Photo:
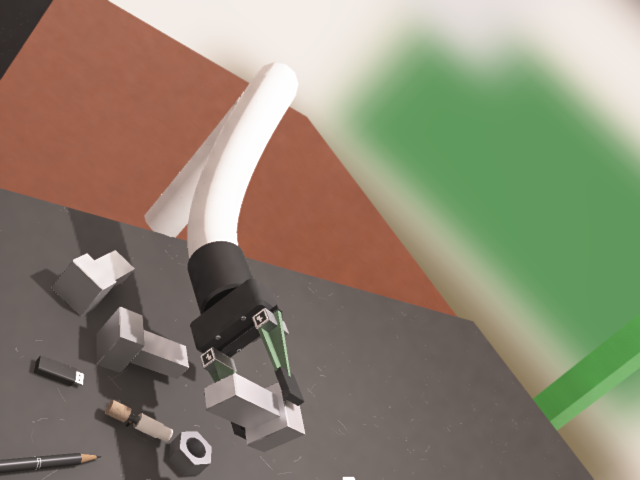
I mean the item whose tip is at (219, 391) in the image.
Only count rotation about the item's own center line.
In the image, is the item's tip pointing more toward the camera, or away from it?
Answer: Toward
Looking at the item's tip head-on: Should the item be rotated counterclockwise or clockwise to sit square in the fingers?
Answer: Counterclockwise
